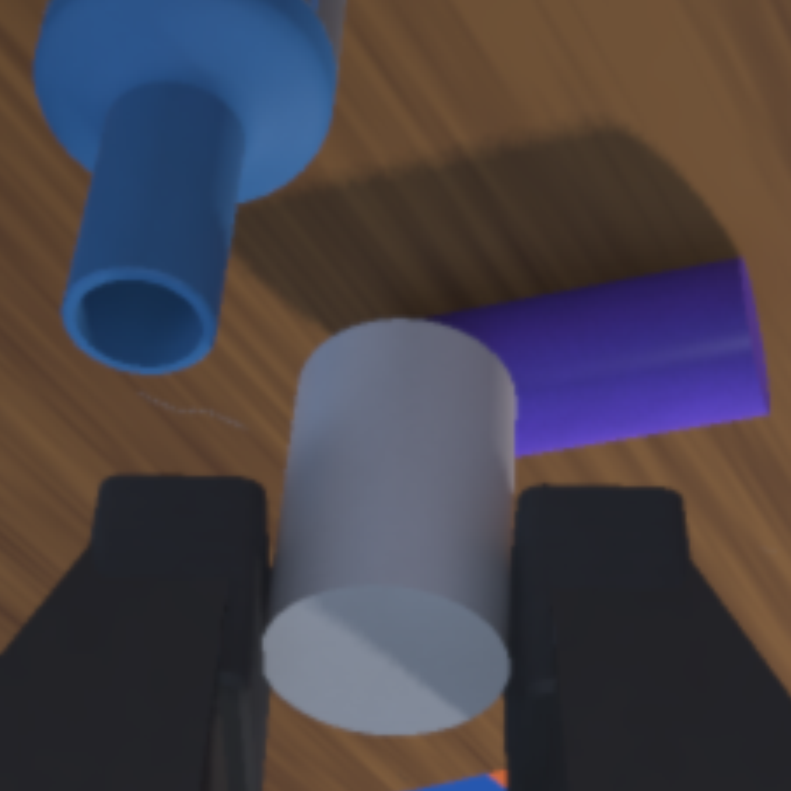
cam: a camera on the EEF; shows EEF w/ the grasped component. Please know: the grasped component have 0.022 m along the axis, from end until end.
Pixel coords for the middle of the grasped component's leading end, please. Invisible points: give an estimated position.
(406, 396)

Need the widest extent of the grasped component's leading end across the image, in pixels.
217 px

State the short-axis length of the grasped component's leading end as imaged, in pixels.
153 px

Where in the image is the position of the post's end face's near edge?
(140, 270)

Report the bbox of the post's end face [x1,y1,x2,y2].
[61, 269, 216, 375]

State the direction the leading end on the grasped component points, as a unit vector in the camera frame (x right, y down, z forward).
[0.06, -0.72, 0.69]

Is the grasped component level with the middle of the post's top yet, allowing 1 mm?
Yes

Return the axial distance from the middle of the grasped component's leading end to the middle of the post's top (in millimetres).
1 mm

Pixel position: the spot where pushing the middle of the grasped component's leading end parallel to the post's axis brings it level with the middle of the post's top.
(407, 389)

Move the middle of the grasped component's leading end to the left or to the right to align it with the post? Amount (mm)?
Left, 18 mm

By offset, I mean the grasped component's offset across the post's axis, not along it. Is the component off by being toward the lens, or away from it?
Away from the lens, 3 mm.

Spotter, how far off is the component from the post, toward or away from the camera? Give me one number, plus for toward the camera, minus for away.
-3 mm

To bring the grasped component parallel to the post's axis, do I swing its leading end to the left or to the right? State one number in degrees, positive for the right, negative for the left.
-1

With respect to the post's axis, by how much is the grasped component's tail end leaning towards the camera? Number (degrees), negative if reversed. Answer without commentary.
4
